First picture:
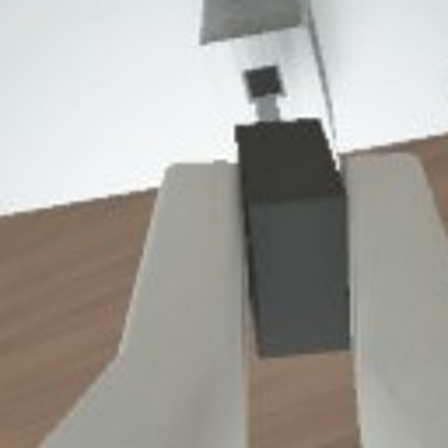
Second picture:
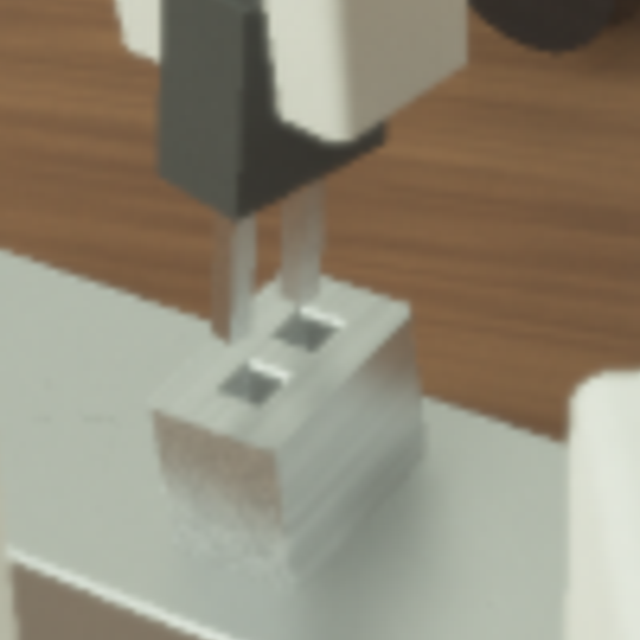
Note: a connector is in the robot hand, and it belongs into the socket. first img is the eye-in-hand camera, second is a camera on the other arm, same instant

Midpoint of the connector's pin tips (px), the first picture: (267,137)
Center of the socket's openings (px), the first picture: (270,112)
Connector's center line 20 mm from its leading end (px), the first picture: (285,212)
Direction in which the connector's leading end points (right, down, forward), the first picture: [-0.13, -0.39, 0.91]
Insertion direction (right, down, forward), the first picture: [-0.05, -0.51, 0.86]
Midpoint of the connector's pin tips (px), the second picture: (265,314)
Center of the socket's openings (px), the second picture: (281,355)
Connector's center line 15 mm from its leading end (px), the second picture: (272,164)
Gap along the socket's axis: 4.7 mm
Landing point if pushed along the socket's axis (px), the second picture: (271,358)
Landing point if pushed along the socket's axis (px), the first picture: (267,117)

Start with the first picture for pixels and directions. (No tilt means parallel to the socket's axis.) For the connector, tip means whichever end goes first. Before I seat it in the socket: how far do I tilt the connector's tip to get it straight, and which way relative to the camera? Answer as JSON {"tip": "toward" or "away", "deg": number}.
{"tip": "toward", "deg": 7.8}

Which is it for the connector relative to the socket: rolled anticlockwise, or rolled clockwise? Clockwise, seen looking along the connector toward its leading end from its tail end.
Clockwise

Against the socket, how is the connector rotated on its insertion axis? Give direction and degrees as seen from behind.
Clockwise 9.7°

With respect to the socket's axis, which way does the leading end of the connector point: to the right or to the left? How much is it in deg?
5.0° left

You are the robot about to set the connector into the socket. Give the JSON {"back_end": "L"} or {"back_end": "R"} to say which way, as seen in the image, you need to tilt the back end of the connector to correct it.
{"back_end": "L"}
